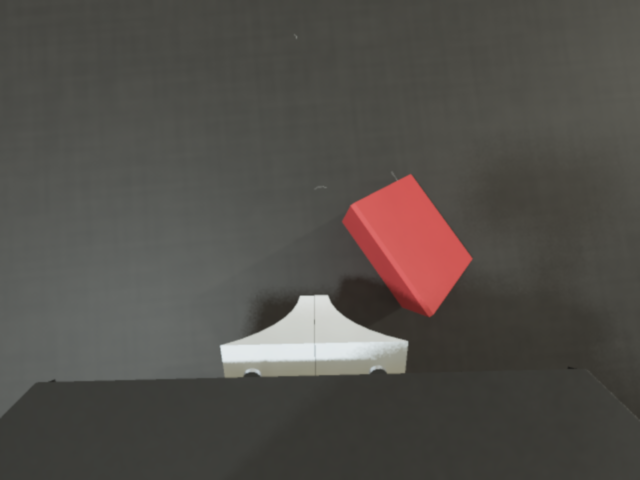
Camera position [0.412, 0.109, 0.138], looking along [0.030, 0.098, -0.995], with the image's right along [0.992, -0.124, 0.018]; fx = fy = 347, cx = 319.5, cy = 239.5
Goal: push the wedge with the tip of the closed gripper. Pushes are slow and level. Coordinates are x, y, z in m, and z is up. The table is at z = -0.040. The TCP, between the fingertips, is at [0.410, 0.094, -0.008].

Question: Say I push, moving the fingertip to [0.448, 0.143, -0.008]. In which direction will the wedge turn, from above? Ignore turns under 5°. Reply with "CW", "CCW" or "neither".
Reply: CW

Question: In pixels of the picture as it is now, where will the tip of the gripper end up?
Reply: [388, 185]

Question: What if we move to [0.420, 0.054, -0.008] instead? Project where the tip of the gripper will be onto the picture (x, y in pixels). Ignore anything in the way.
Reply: [350, 407]

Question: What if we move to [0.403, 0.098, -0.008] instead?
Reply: [295, 302]

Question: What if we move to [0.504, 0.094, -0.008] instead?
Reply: [535, 282]
